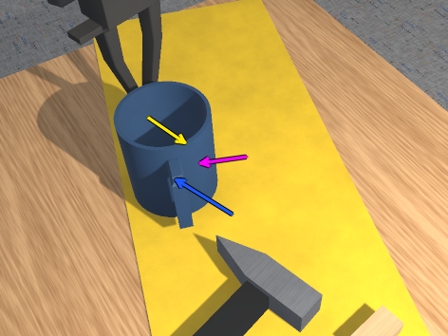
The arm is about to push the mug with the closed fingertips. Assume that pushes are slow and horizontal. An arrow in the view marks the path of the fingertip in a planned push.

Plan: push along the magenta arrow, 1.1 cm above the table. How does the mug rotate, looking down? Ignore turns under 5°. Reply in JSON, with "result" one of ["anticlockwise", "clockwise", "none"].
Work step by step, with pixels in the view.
The push goes from (245, 156) to (200, 163).
In the view, it goes mostly left.
The center of mass is at (171, 160). Projected to the push's height, it's at (175, 180).
The push's line passes above the center of mass.
Pushing left, above the center of mass, turns it counterclockwise.
Answer: {"result": "anticlockwise"}
